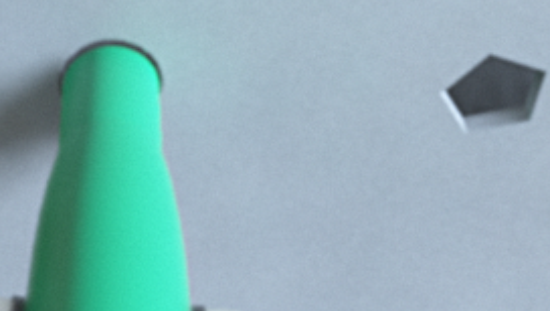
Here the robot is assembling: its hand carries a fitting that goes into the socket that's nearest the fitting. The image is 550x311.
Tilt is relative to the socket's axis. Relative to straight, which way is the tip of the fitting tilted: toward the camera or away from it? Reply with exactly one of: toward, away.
away
